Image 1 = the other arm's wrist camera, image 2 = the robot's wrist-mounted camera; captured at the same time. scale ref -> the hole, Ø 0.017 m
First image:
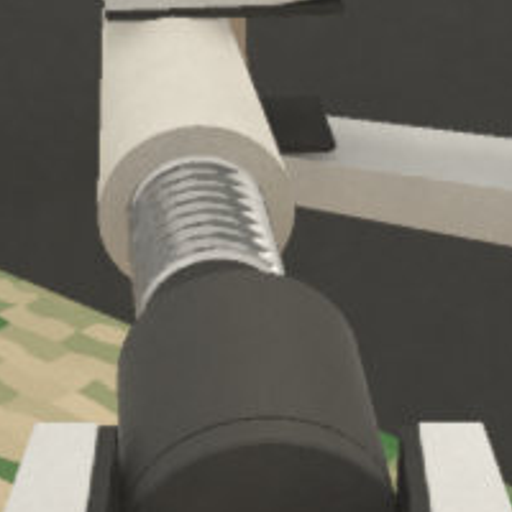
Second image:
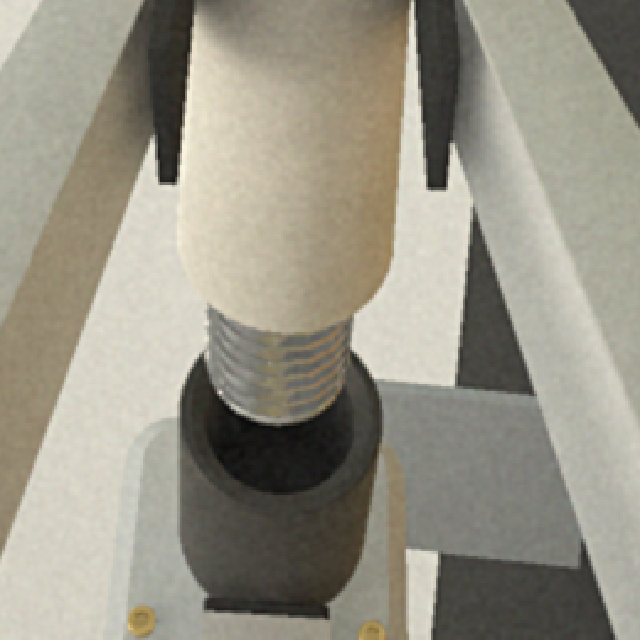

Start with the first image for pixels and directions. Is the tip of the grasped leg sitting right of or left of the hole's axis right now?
left

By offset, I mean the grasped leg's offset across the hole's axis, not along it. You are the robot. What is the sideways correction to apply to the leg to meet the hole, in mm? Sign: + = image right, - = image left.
+1.5 mm

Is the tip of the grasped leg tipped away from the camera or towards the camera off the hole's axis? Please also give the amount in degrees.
0°

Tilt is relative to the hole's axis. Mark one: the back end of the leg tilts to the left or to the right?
left

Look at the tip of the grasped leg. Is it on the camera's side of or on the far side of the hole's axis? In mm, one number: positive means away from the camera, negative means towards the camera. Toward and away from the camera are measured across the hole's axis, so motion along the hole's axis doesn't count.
-0.9

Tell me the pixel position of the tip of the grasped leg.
x=215, y=321

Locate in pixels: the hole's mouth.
x=238, y=371

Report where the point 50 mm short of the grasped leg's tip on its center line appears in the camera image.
x=178, y=108

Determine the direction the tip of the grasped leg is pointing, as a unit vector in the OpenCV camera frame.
[0.12, 0.56, -0.82]

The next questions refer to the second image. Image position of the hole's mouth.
x=280, y=411

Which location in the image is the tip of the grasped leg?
x=277, y=359

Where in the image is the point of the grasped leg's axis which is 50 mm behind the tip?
x=298, y=41

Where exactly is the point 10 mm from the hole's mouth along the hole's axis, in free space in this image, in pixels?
x=284, y=362

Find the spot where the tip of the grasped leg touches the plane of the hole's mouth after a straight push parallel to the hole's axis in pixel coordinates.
x=274, y=397

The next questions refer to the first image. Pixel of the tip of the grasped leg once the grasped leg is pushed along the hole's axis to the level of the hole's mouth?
x=221, y=366

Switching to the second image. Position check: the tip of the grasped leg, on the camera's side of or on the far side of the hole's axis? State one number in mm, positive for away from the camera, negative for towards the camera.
1.6

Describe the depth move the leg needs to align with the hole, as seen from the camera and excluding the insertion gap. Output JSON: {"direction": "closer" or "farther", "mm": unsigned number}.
{"direction": "closer", "mm": 1.6}
